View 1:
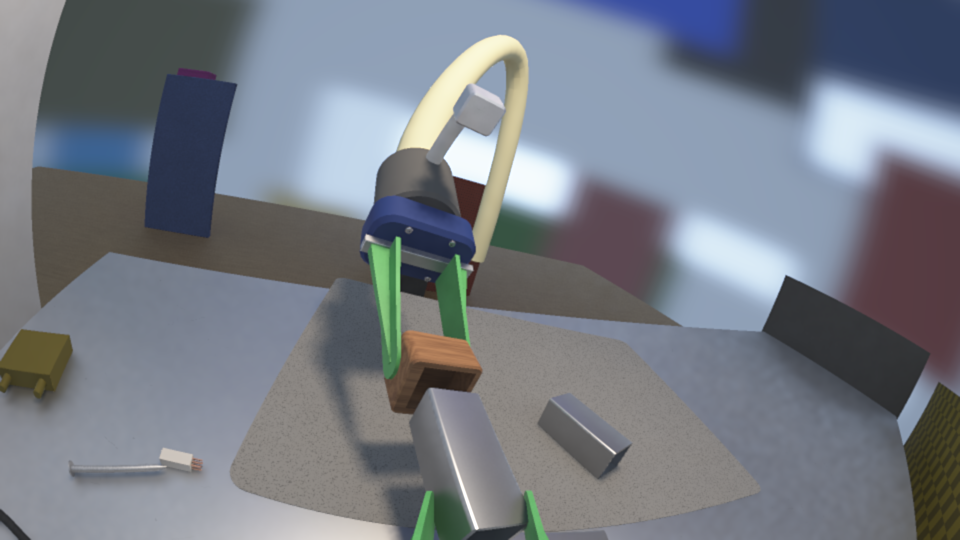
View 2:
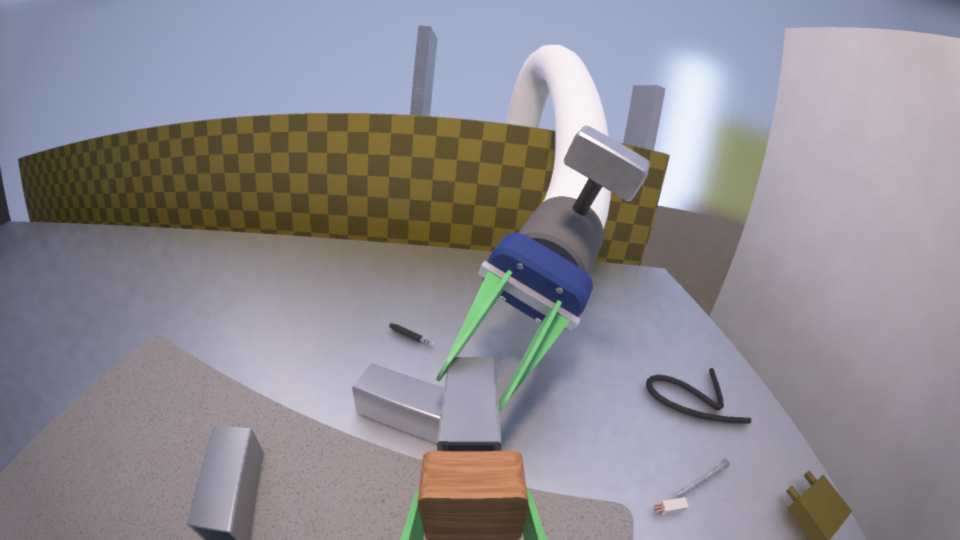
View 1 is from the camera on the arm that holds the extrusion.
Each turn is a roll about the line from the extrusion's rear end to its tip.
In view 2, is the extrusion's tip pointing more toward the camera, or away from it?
toward
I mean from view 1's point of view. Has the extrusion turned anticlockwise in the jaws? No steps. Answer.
no
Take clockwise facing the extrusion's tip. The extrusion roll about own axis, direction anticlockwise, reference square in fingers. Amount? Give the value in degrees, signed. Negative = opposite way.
28
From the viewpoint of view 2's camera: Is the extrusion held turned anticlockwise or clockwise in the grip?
anticlockwise
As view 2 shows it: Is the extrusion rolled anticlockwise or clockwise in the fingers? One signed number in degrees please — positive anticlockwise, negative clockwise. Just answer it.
28
